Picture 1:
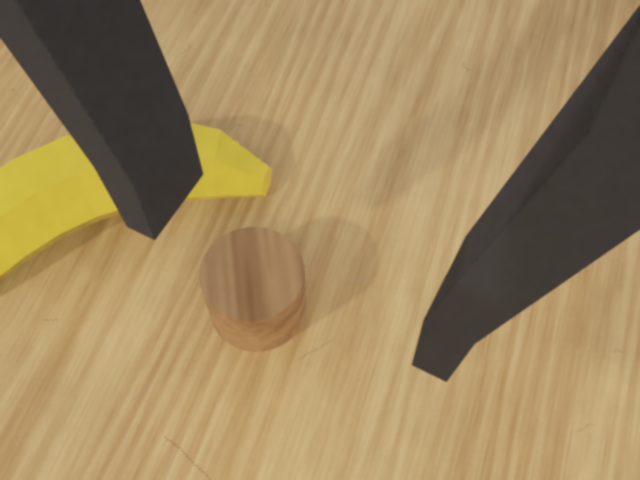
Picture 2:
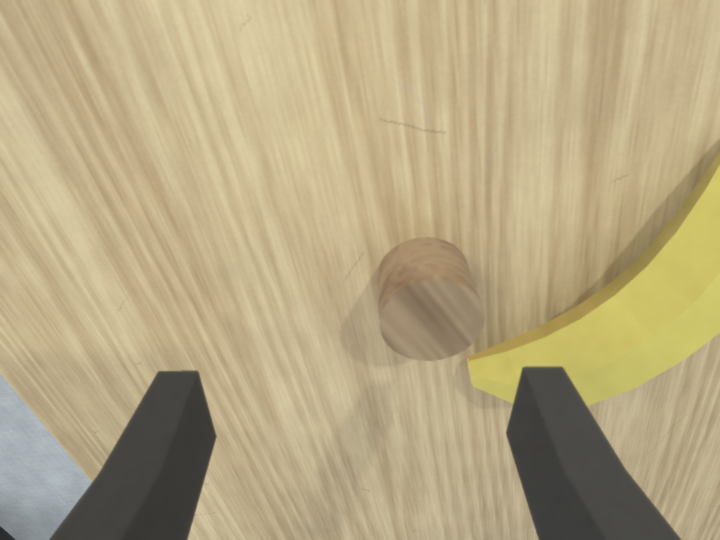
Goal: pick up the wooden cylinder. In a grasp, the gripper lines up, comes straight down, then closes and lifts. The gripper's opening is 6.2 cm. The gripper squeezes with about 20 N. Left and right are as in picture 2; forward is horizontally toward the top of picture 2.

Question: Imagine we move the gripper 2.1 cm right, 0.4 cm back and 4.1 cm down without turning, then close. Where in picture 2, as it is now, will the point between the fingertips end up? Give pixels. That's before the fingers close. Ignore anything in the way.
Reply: (434, 296)

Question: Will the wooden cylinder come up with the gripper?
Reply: Yes.

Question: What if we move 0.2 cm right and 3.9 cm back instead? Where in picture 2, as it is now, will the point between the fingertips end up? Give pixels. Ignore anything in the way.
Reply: (370, 510)

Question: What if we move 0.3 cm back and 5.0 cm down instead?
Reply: (359, 274)

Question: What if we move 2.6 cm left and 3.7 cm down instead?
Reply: (262, 294)

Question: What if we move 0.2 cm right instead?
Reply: (368, 404)

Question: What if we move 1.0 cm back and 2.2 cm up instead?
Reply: (362, 538)
